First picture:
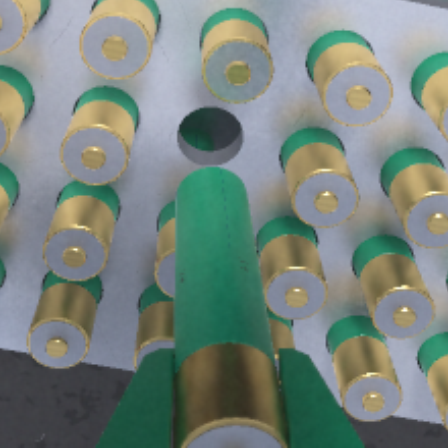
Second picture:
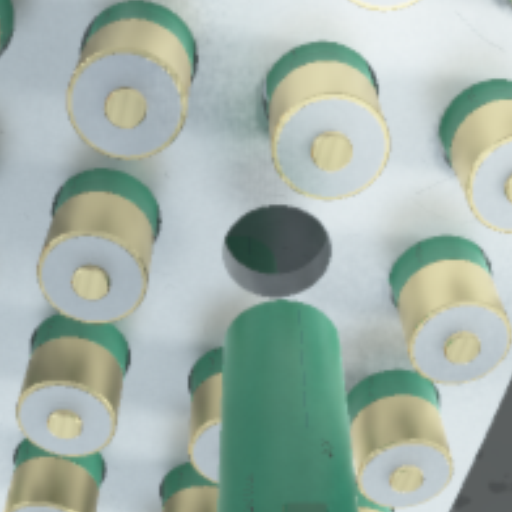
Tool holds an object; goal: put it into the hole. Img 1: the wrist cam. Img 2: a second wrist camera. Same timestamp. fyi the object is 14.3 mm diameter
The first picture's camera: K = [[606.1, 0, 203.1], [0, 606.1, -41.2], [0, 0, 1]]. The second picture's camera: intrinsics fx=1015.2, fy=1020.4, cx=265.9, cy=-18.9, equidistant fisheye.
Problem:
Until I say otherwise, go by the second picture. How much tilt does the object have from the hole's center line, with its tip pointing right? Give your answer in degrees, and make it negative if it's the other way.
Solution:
1
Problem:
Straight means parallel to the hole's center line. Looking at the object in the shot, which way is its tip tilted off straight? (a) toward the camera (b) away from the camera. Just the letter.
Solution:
a
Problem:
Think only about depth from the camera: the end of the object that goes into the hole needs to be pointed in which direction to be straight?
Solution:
Away from the camera
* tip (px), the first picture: (211,196)
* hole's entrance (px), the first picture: (210,136)
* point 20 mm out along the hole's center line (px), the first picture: (211,190)
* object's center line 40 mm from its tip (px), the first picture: (226,387)
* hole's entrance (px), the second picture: (277,252)
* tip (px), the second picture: (281,343)
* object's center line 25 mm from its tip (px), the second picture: (286,490)
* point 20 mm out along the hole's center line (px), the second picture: (282,334)
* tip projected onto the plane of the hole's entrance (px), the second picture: (275,252)
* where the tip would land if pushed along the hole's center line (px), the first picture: (210,137)
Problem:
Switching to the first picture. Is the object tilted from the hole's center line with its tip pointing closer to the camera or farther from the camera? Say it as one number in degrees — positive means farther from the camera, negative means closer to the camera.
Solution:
-1
